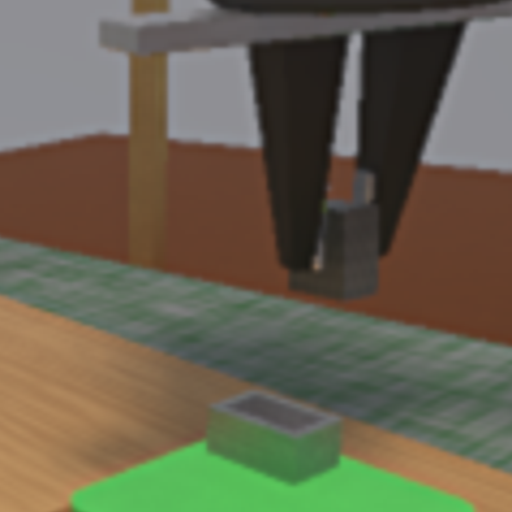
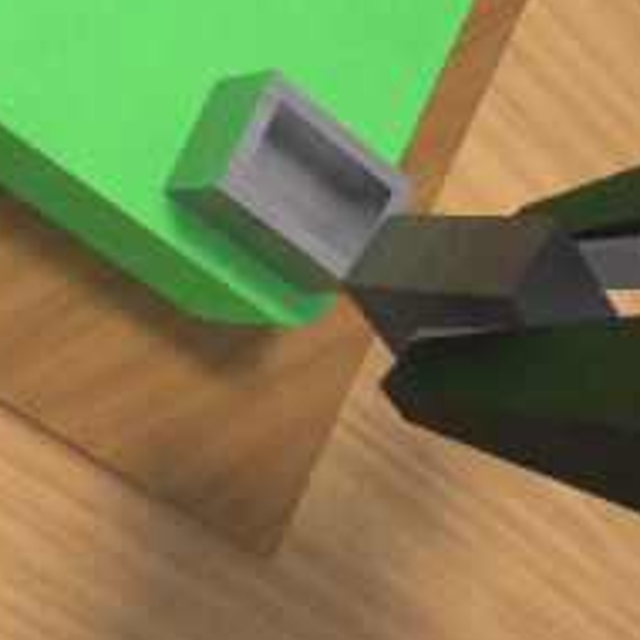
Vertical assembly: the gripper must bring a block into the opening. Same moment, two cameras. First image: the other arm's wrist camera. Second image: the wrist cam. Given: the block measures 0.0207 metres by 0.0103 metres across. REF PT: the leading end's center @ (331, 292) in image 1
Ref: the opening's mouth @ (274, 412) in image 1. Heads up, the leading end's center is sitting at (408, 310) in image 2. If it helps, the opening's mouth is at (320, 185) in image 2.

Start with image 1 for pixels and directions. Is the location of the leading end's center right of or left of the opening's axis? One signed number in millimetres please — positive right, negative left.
11.8

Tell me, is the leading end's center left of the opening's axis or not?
no

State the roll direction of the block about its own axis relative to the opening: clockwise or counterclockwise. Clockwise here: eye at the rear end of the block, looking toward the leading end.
clockwise

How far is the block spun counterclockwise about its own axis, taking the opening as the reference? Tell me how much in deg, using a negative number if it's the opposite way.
-12

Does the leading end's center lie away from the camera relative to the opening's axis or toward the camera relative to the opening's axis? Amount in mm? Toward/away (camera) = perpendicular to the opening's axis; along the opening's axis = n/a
away, 14.3 mm

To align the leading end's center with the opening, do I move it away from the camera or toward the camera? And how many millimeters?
toward, 14.3 mm

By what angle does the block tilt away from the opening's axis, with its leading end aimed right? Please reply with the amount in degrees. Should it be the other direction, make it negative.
4

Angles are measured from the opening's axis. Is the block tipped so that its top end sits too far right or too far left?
left

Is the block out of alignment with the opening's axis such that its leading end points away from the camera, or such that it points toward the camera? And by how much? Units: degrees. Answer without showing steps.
toward, 3°

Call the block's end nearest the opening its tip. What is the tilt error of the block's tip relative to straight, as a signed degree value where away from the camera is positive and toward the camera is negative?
-3°

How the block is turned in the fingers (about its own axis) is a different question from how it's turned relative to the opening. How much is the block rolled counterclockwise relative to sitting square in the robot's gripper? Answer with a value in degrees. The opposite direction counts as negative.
5
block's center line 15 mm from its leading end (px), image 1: (331, 232)
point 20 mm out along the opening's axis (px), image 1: (278, 336)
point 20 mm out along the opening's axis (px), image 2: (430, 176)
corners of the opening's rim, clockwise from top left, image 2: (281, 98), (393, 190), (357, 268), (241, 179)
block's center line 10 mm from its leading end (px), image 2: (481, 318)
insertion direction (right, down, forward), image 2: [-0.47, -0.05, 0.88]
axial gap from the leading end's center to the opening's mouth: 27.3 mm
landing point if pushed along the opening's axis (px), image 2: (258, 304)
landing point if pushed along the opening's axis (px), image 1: (323, 394)

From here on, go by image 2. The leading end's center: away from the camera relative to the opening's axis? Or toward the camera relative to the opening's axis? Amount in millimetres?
toward, 10.3 mm

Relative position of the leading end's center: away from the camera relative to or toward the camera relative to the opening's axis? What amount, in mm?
toward, 10.3 mm

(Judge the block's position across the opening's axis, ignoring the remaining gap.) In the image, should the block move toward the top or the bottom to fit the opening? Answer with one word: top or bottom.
top
